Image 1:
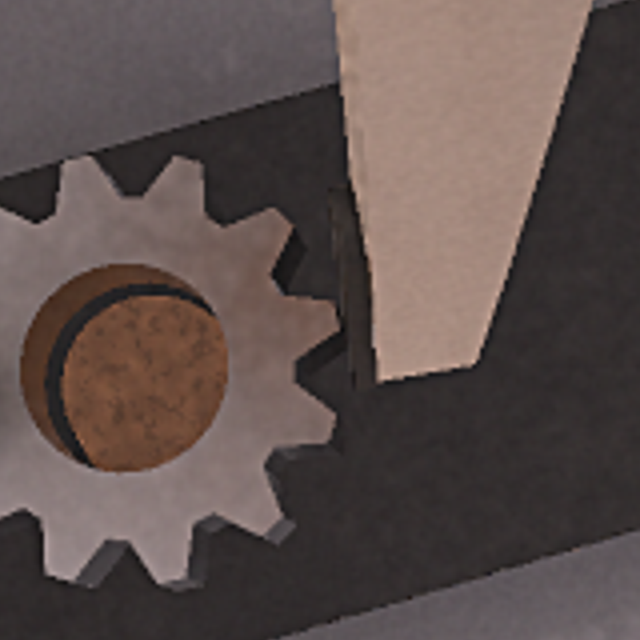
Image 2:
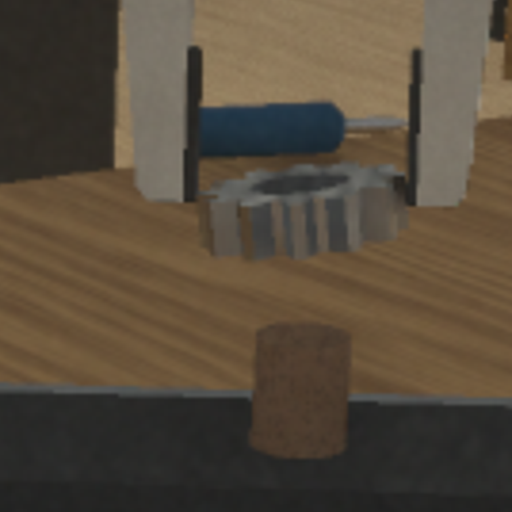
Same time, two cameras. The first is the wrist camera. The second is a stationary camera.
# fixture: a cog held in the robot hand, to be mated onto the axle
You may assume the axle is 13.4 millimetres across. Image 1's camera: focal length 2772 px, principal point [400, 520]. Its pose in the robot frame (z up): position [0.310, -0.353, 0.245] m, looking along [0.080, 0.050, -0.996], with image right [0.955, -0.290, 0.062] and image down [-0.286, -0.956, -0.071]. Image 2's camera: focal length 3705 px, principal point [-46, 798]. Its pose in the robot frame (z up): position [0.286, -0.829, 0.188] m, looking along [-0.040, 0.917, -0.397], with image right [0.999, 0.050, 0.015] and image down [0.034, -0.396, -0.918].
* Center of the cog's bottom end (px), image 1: [144, 383]
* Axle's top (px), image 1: [154, 386]
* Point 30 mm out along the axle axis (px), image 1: [141, 329]
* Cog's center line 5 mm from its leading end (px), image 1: [131, 373]
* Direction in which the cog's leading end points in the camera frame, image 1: [0.09, 0.09, 0.99]
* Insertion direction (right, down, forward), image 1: [-0.06, 0.07, 1.00]
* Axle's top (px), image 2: [304, 335]
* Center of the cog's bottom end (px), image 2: [304, 237]
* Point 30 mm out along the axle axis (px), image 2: [315, 121]
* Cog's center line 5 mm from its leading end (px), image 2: [301, 201]
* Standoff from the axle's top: 14 mm
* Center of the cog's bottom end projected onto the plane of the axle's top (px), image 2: [299, 338]
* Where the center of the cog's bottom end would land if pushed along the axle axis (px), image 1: [150, 406]
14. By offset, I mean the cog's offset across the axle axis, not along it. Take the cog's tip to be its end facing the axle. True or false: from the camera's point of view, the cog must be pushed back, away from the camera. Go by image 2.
True
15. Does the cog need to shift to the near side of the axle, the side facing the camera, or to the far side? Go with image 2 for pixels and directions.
far
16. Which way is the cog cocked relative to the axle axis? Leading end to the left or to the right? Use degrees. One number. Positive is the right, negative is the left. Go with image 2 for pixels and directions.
8
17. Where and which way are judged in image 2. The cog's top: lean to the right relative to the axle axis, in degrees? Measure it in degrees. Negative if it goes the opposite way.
-8
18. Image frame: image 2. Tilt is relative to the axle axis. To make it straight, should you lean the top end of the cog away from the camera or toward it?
toward
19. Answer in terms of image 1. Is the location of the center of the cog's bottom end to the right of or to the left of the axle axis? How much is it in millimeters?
0 mm
